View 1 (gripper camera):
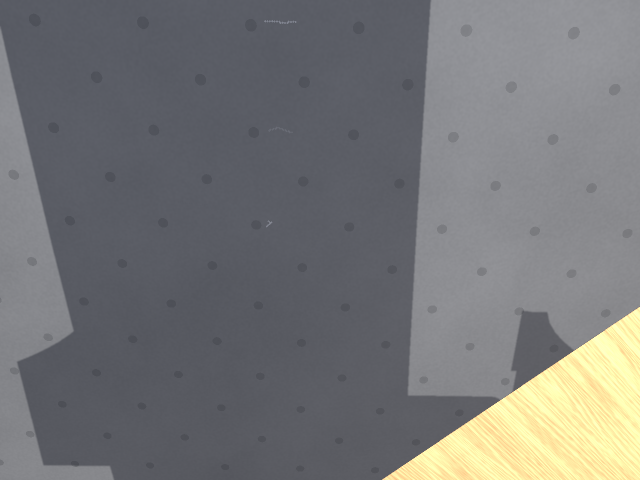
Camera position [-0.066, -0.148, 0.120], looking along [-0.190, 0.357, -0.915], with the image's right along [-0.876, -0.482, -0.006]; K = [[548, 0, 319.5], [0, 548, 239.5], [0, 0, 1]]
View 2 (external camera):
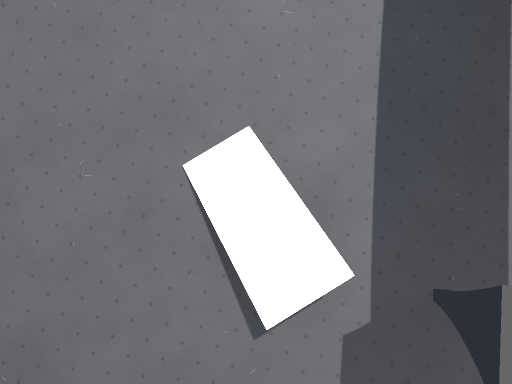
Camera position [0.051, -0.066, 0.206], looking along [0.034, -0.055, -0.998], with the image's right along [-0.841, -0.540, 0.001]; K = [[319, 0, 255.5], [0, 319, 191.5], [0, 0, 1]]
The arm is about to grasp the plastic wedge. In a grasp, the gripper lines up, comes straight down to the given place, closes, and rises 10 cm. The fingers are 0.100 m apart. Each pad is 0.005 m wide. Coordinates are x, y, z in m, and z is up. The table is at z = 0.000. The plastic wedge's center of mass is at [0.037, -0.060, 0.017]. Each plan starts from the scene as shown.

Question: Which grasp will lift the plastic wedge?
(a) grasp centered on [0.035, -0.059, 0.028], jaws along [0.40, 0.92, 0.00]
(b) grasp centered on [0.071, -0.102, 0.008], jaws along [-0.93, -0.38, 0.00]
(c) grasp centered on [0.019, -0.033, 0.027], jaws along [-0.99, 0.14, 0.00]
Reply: (a)
